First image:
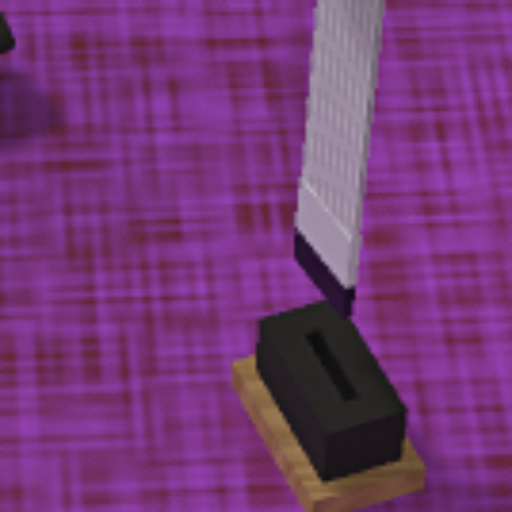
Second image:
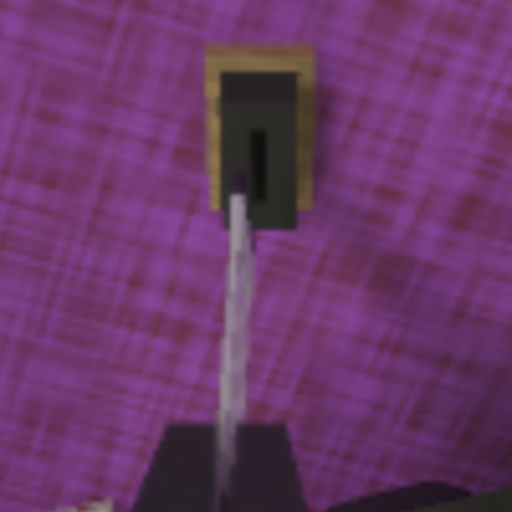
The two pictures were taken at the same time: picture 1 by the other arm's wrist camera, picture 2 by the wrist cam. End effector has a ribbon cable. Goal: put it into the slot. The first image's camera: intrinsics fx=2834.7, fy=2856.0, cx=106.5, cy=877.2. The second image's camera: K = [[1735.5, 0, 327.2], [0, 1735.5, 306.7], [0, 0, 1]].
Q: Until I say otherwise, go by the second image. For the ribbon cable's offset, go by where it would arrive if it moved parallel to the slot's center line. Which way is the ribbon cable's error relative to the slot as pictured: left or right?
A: Left
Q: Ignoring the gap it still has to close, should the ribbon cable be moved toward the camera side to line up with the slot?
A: No
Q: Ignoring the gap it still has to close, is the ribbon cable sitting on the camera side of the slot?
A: Yes
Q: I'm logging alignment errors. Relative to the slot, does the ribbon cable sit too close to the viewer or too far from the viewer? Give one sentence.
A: It sits too close to the viewer.
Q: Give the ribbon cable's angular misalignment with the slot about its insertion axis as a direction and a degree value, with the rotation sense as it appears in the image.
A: anticlockwise 6.5 deg
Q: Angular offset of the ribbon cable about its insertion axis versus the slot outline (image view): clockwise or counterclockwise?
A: counterclockwise
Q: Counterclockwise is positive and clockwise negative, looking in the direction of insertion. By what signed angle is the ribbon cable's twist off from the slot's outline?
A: +6.5°
